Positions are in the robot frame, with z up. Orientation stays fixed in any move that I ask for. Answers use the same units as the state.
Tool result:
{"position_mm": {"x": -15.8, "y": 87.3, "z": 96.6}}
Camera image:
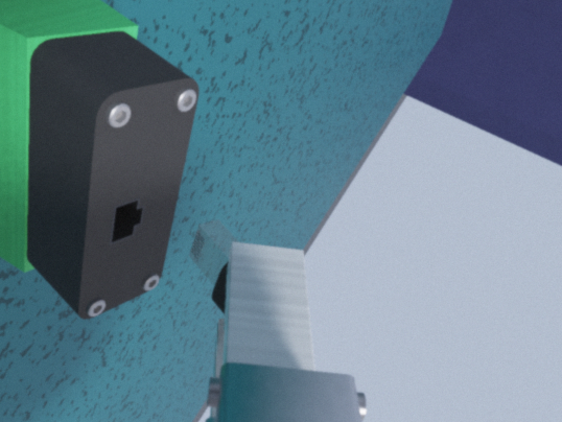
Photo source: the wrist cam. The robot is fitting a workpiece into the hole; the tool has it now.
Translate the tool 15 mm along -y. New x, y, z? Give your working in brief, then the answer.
Now at {"x": -15.8, "y": 87.3, "z": 96.6}
Move by {"x": 0.0, "y": -15.0, "z": 0.0}
x: -15.8 + 0.0 = -15.8
y: 87.3 - 15.0 = 72.3
z: 96.6 + 0.0 = 96.6
=> {"x": -15.8, "y": 72.3, "z": 96.6}
